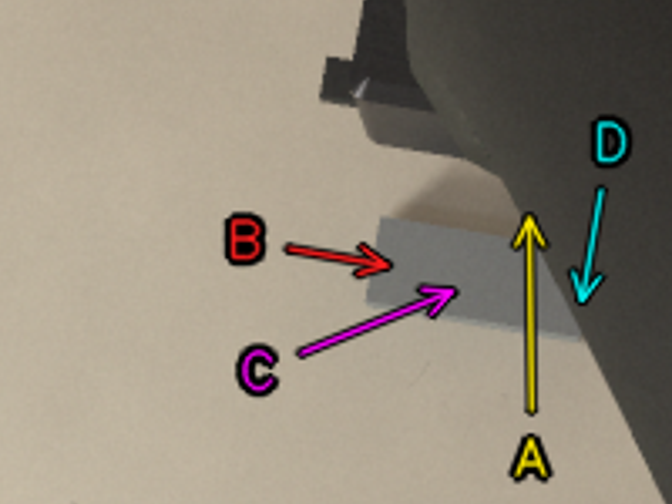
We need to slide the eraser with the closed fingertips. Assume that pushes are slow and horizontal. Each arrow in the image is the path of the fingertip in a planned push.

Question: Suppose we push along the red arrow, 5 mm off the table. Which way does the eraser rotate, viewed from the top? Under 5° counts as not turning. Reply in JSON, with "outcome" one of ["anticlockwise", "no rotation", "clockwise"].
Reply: {"outcome": "no rotation"}

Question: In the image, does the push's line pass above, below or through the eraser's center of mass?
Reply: Through it
